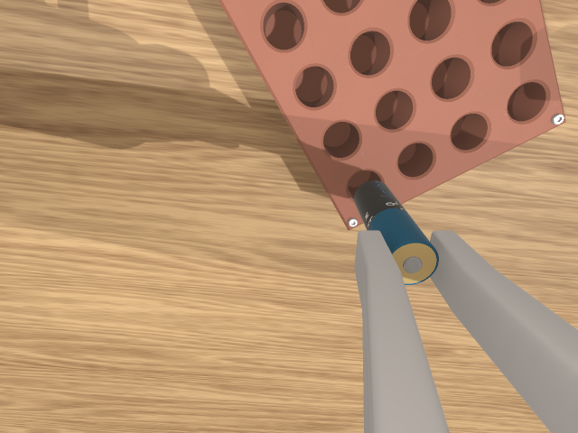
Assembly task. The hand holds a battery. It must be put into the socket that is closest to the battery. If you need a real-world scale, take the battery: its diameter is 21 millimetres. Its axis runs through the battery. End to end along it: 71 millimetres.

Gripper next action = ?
It's lined up and straight, so push it straight in.
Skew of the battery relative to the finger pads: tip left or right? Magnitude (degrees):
0°
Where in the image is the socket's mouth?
(365, 187)
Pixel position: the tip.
(372, 197)
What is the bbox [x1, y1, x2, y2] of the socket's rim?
[348, 171, 382, 203]
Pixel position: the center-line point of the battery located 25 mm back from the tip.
(382, 215)
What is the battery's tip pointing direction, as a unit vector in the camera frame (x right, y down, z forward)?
[0.00, -0.43, 0.90]
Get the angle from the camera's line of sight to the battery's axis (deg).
26
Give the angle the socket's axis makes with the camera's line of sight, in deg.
24
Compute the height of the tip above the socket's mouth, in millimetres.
16.7
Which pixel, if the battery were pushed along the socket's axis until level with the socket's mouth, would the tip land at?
(365, 187)
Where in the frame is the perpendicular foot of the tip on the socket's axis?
(371, 197)
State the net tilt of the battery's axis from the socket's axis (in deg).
1
